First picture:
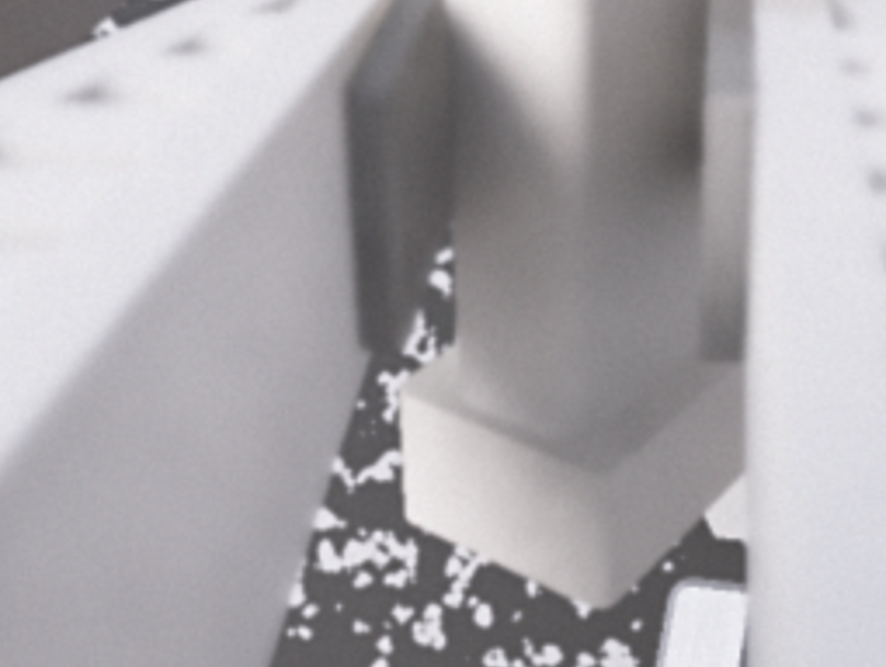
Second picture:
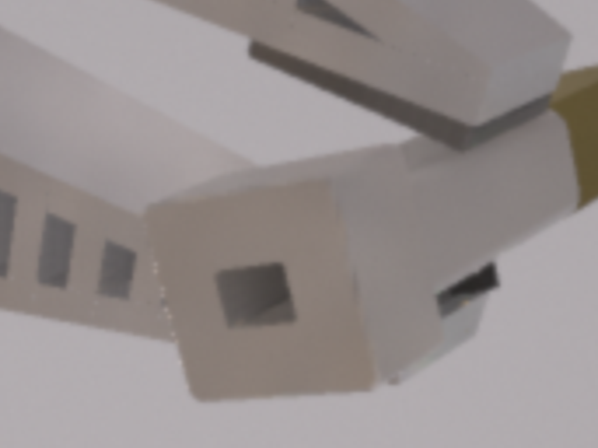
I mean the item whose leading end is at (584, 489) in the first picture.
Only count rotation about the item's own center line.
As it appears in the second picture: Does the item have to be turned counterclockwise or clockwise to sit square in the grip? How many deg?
31 degrees clockwise
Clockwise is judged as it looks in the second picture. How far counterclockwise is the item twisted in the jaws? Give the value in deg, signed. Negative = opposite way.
31
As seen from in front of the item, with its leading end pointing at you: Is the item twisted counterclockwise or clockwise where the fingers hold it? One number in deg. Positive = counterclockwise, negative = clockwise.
31
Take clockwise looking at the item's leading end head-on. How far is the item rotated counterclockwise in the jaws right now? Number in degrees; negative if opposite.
31
